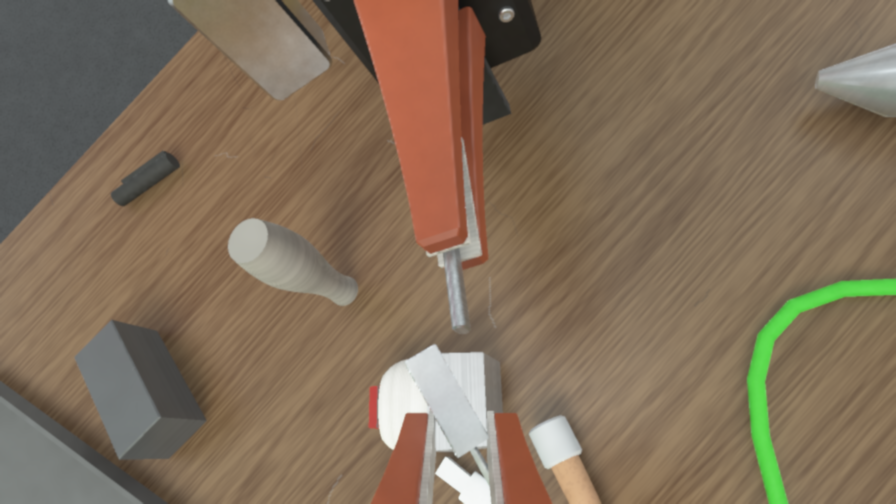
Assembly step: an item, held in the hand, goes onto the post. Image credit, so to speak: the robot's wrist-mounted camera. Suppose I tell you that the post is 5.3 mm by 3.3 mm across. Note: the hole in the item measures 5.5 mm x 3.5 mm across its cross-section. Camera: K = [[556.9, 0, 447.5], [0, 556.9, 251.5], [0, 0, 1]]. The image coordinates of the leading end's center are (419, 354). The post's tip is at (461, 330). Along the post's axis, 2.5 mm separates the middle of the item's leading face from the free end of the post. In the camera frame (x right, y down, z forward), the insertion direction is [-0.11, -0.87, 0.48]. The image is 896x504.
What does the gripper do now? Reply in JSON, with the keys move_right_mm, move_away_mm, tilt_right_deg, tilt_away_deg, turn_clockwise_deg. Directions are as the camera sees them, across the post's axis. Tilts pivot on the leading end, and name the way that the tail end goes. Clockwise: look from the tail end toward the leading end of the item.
{"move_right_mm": 9.7, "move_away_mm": -5.0, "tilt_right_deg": -24, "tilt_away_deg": -14, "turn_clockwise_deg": -23}
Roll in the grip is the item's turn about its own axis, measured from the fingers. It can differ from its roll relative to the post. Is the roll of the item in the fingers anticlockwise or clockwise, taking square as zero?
clockwise
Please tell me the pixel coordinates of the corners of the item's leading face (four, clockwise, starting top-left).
(404, 361), (435, 343), (434, 348), (405, 365)
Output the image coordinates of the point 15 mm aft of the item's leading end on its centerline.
(454, 415)
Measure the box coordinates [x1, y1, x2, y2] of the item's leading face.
[404, 343, 435, 365]
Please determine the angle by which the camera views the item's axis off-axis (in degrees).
85
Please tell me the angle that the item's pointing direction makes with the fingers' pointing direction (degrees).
68
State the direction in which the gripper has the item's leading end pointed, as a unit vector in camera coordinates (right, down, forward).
[-0.51, -0.83, 0.21]
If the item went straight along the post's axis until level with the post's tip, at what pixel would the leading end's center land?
(418, 343)
